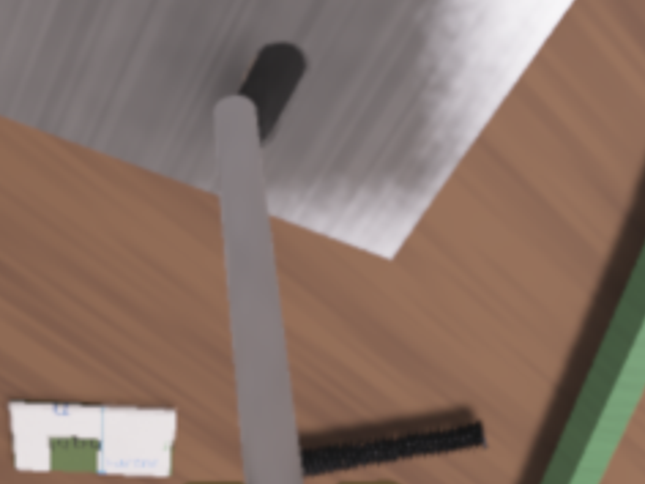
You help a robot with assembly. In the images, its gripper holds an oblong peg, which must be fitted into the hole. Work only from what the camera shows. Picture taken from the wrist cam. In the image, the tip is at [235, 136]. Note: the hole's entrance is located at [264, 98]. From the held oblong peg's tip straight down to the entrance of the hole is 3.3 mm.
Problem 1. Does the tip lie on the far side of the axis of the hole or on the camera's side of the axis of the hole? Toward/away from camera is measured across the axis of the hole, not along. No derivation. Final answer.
far side

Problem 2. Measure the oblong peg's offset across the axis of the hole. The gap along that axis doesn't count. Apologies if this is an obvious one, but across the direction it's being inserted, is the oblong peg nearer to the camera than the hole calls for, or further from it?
further

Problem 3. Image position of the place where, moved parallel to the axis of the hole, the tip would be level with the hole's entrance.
[235, 121]

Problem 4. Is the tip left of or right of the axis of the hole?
left

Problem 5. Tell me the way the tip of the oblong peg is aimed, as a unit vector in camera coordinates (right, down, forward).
[-0.10, -0.73, 0.68]

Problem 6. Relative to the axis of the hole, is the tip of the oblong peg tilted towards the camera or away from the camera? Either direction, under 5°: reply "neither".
towards

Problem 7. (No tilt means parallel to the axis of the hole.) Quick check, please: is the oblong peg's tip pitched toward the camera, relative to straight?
Yes

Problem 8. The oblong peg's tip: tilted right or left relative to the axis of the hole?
left

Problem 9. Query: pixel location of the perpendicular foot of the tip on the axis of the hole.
[264, 112]

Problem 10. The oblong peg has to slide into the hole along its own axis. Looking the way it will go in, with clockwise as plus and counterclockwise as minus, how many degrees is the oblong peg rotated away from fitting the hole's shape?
-27°

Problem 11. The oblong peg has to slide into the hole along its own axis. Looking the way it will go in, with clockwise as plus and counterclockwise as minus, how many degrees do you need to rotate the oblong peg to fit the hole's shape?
+27°

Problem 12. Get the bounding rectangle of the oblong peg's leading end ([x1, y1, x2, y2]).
[213, 94, 256, 175]

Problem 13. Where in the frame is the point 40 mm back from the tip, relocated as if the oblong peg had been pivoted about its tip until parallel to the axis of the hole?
[232, 393]

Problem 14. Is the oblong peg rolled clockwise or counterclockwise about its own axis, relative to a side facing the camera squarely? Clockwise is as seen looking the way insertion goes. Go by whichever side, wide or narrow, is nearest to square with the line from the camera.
clockwise
